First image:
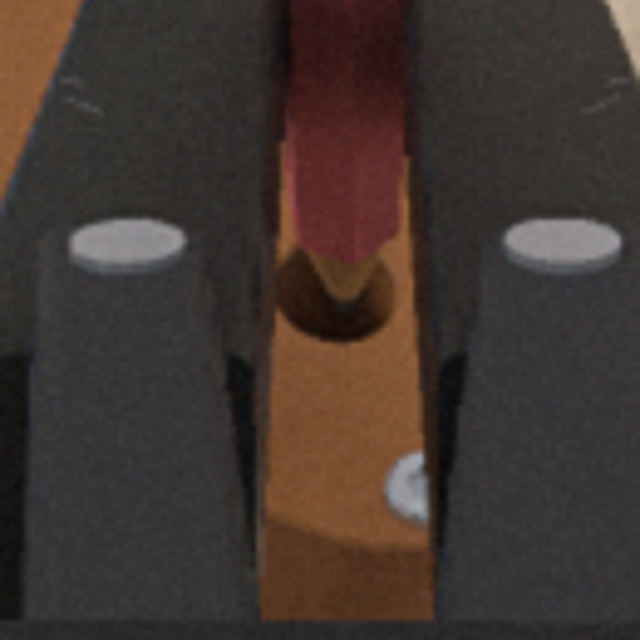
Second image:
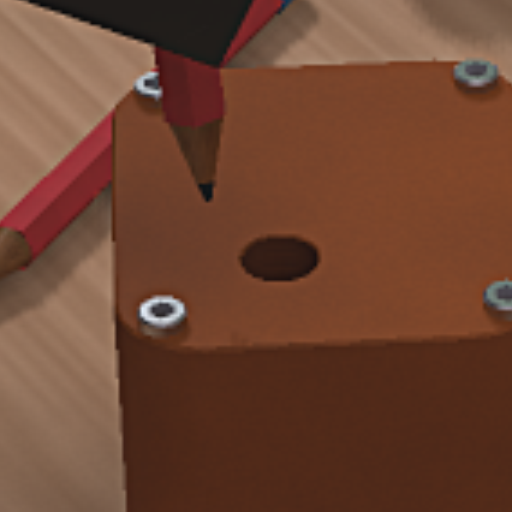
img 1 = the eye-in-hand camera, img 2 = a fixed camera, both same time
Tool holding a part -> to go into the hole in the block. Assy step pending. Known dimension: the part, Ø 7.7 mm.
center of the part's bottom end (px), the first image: [344, 306]
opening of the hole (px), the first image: [336, 289]
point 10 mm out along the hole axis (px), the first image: [352, 209]
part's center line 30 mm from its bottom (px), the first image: [343, 51]
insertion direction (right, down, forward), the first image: [-0.09, 0.64, 0.77]
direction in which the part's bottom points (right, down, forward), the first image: [0.03, 0.60, 0.80]
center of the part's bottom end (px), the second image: [208, 200]
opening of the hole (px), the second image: [280, 257]
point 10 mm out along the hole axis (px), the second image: [277, 186]
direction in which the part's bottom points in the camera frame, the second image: [0.06, 0.86, 0.51]
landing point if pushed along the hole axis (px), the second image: [211, 272]
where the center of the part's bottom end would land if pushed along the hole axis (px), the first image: [328, 386]

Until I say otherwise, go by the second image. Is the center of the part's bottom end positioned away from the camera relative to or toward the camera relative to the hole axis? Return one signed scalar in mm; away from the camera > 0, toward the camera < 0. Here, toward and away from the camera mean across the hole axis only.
-2.3

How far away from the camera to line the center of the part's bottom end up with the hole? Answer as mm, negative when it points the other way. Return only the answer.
2.3

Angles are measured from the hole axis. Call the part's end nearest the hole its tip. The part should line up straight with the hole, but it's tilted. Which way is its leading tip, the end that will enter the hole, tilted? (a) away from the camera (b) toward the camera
b

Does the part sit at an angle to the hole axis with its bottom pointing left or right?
right

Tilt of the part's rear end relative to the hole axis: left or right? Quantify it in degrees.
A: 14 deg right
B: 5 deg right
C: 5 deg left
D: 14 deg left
C

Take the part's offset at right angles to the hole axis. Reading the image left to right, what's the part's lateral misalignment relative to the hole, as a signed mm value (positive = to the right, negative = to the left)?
-7.9 mm

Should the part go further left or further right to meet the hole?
right
